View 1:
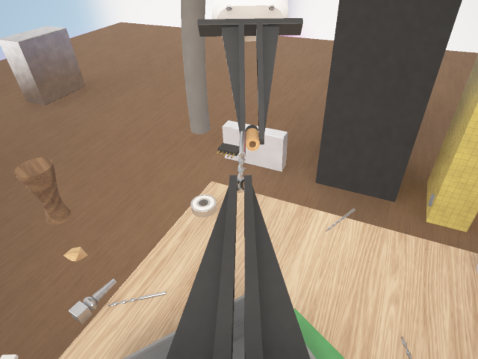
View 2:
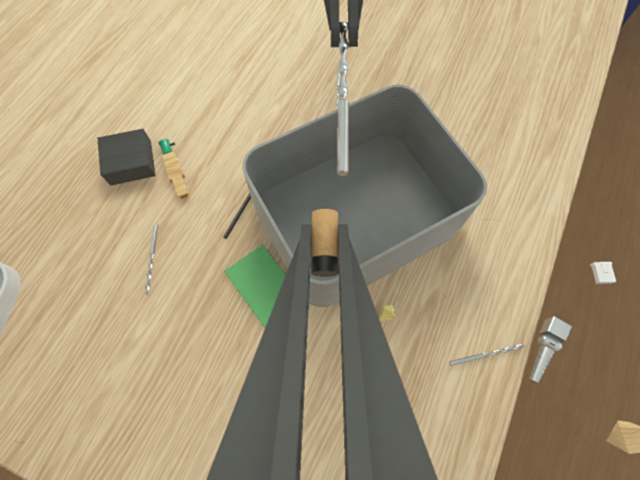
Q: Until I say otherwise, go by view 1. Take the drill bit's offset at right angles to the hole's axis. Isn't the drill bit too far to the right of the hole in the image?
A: No
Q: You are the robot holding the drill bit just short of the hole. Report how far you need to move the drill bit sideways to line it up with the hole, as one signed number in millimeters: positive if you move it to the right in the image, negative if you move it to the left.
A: +6.4 mm
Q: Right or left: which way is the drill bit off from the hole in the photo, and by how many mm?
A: Left, 6.4 mm
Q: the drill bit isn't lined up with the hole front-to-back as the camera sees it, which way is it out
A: forward, toward the camera
